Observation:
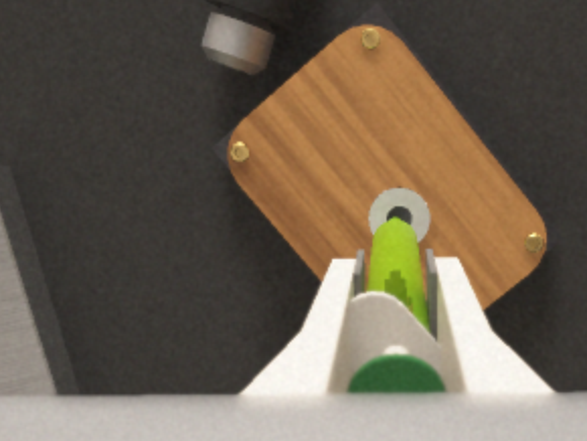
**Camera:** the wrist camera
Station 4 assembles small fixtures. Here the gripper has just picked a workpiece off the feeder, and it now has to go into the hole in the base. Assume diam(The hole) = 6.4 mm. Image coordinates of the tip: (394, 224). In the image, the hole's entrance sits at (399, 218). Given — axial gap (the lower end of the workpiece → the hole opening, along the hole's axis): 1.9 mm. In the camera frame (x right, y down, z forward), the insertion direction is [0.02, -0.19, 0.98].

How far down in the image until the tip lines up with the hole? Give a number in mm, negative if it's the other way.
-1
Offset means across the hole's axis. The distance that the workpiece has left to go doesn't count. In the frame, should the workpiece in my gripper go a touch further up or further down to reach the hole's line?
up
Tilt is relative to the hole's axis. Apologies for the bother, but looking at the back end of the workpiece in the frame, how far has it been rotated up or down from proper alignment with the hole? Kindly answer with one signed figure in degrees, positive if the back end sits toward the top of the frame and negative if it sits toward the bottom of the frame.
-6°
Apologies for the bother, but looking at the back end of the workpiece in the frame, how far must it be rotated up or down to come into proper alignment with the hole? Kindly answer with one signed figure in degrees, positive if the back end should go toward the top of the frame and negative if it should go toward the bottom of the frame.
+6°
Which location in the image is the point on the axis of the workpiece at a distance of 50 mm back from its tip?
(395, 277)
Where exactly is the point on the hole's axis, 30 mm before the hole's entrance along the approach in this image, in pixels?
(399, 231)
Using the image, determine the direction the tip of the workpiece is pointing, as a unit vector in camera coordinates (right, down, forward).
[0.02, -0.29, 0.96]
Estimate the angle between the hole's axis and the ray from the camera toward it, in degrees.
5°
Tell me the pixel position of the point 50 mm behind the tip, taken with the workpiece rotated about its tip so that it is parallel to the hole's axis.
(394, 251)
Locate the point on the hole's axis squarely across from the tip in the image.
(399, 219)
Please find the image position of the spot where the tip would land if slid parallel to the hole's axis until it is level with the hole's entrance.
(394, 223)
